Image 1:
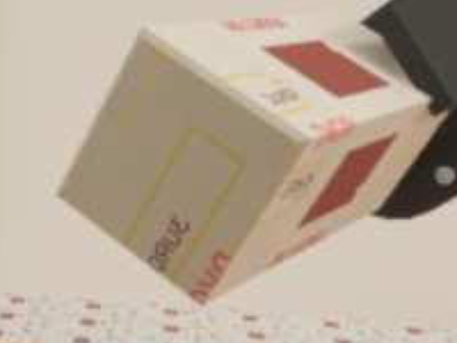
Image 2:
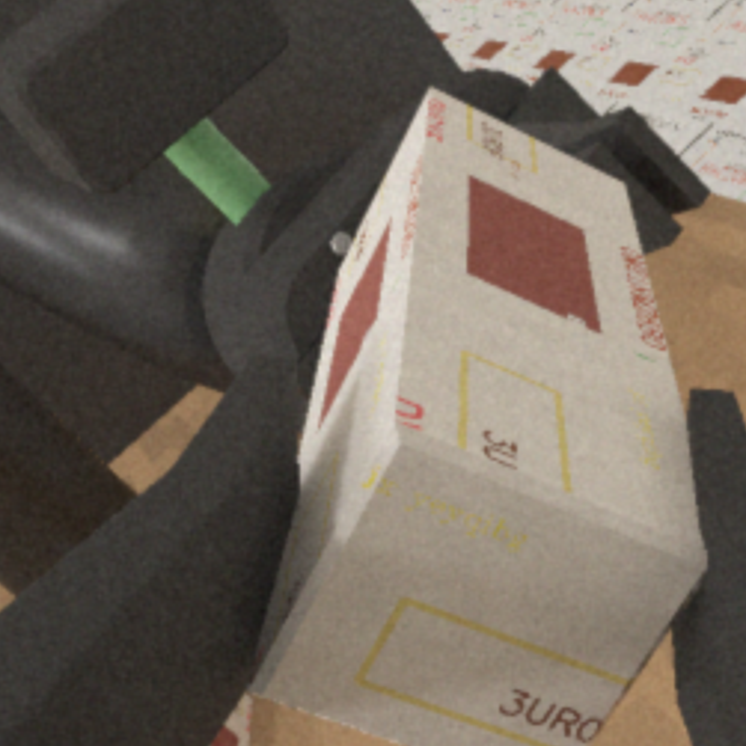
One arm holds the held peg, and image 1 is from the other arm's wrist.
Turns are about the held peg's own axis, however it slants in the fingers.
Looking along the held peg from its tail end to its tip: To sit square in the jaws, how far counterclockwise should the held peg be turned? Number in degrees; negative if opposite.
+24
